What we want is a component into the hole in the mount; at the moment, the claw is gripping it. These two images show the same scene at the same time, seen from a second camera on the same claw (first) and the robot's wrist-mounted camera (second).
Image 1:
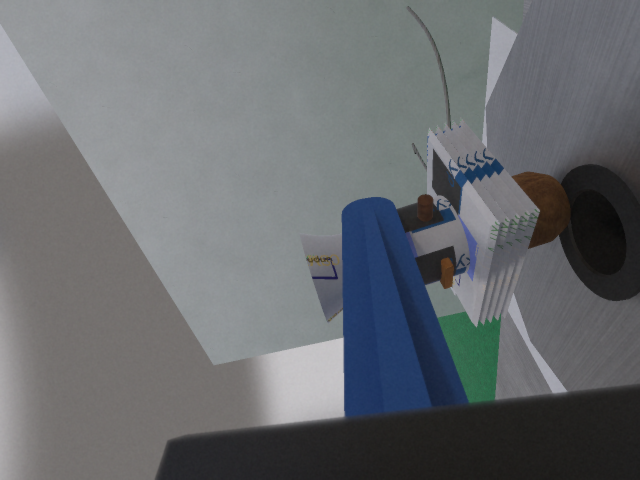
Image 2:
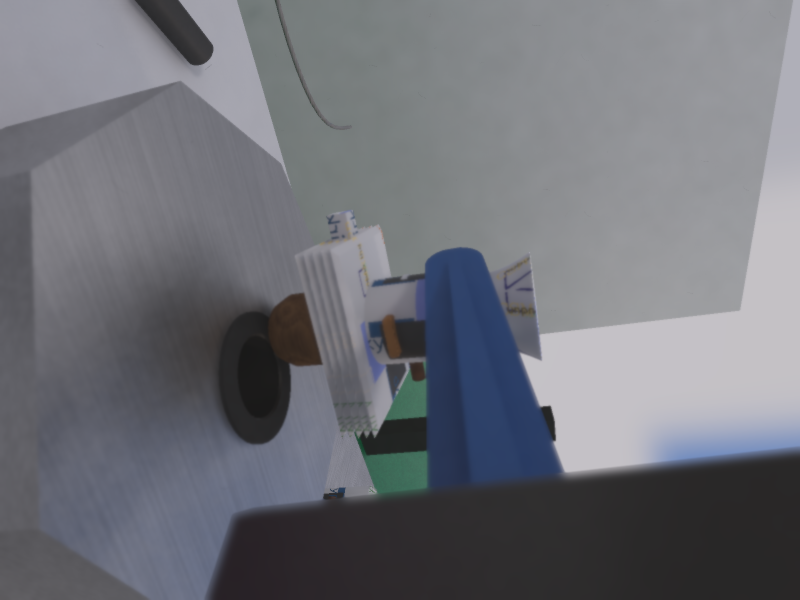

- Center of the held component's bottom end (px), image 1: (550, 202)
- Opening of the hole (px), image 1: (593, 233)
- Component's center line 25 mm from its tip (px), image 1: (470, 228)
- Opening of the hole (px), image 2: (261, 376)
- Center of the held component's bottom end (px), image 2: (284, 331)
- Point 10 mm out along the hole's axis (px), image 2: (295, 372)
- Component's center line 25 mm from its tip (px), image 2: (360, 323)
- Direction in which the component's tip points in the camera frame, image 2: [-0.95, 0.11, 0.29]
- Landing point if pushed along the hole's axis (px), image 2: (281, 331)
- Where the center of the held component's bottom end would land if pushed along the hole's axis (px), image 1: (554, 201)
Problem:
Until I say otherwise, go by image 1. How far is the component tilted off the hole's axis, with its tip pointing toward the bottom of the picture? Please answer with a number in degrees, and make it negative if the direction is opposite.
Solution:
-5.0
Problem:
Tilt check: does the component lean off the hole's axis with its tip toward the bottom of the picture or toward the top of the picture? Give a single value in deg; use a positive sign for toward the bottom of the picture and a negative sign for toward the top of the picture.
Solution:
-5.0
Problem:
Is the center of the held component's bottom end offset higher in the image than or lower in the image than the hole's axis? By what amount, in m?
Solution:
Higher, 0.0108 m
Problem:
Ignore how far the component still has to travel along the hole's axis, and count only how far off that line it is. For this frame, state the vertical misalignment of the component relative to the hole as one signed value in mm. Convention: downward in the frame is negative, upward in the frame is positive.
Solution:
+10.8 mm
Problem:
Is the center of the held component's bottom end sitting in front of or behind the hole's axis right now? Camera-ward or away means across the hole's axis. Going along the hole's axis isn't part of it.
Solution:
Behind
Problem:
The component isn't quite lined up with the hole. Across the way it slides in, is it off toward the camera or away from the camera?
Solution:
away
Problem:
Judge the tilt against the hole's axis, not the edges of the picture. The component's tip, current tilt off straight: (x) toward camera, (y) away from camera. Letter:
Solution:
y
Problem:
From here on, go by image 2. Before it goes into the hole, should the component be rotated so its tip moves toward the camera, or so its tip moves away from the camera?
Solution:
It should be rotated so its tip moves toward the camera.
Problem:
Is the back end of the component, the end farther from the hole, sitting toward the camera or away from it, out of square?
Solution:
Toward the camera
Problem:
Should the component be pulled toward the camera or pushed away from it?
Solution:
pulled
